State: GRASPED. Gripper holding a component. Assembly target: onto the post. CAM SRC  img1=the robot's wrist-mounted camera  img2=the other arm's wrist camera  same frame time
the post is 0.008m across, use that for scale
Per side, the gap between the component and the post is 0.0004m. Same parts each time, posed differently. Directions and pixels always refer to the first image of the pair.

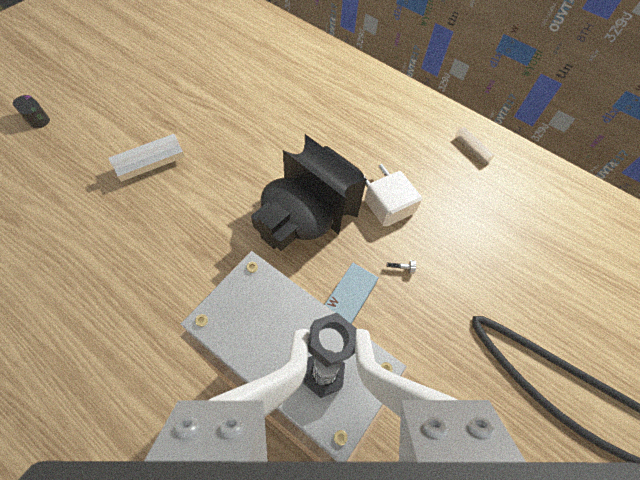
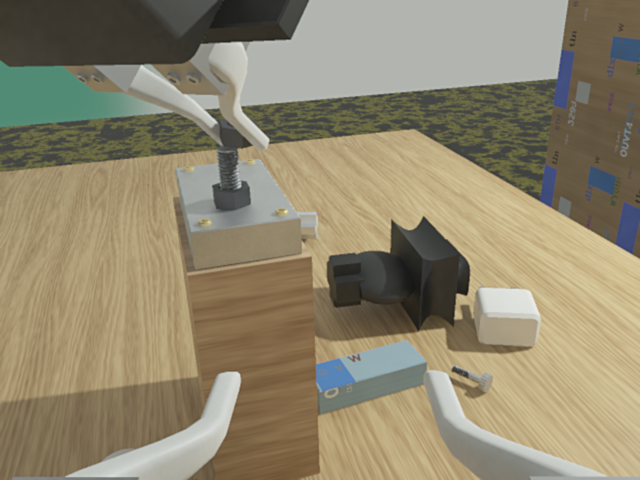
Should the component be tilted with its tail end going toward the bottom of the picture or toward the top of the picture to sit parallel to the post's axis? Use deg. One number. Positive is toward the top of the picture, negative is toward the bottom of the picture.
0

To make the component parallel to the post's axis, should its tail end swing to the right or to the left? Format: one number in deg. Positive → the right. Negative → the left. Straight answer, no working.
-8

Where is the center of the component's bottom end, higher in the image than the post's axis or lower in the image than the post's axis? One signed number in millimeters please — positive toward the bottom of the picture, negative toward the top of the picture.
-5.7
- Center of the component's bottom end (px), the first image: [329, 342]
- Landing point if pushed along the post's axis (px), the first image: [328, 343]
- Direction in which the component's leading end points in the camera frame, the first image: [-0.19, 0.47, 0.86]

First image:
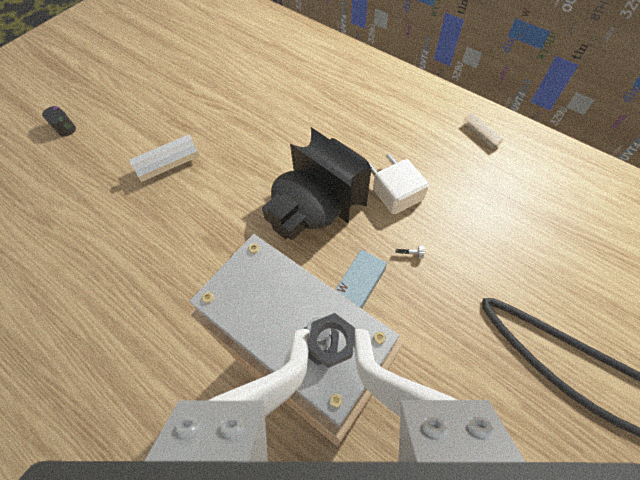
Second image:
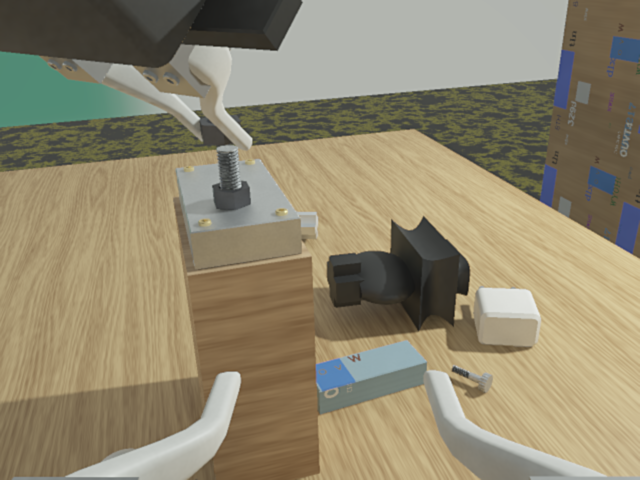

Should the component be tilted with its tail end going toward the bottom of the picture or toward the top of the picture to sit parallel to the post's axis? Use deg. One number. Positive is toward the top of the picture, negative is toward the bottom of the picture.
+2

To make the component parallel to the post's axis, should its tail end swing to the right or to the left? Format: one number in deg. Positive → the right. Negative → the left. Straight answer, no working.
-2

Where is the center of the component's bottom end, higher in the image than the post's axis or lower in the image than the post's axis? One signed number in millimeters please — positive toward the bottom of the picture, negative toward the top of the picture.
+5.9
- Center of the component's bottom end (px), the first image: [331, 342]
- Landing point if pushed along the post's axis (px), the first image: [331, 347]
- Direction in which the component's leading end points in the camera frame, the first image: [0.00, 0.45, 0.89]
